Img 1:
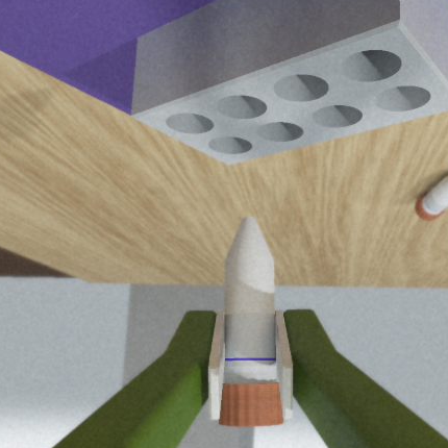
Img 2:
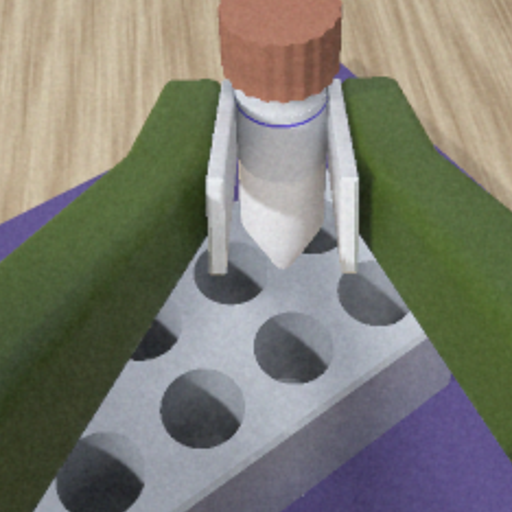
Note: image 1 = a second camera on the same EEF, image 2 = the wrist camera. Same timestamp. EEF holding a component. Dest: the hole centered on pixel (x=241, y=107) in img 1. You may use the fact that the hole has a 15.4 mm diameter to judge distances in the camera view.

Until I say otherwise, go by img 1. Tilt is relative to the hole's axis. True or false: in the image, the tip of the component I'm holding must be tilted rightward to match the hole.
True

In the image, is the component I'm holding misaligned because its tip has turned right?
No

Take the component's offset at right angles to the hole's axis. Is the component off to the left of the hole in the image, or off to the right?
It's off to the right.

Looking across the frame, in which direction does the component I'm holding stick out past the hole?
To the right.

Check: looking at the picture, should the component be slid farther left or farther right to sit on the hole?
Farther left

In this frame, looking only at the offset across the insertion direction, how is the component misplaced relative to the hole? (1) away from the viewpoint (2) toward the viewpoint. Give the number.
2
